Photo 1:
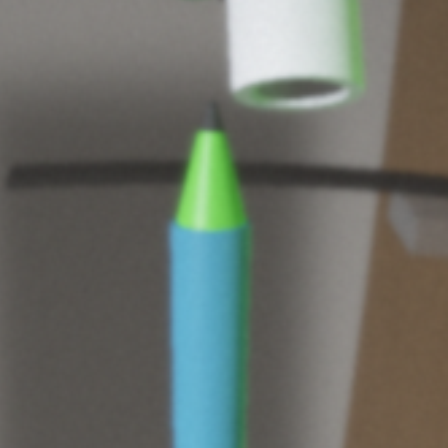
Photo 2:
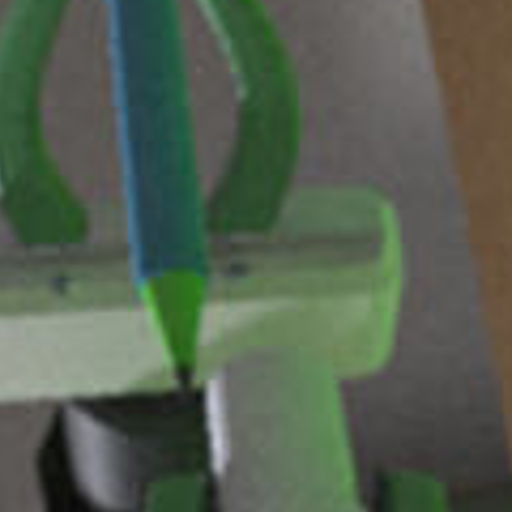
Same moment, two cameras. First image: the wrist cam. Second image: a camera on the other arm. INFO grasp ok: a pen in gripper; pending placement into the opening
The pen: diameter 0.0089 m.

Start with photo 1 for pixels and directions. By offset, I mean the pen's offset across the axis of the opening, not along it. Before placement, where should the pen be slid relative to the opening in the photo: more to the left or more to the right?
It should be slid more to the right.

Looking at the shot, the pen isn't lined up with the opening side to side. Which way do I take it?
Right

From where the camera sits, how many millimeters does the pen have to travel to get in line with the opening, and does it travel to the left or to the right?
9.3 mm, to the right

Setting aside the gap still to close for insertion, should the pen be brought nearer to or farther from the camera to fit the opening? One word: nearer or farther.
farther

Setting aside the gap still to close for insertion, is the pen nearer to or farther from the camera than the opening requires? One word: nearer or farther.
nearer

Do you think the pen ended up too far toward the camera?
Yes

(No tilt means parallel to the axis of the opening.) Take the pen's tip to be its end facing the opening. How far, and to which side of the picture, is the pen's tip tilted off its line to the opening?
4° to the right

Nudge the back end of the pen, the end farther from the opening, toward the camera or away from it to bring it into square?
Toward the camera
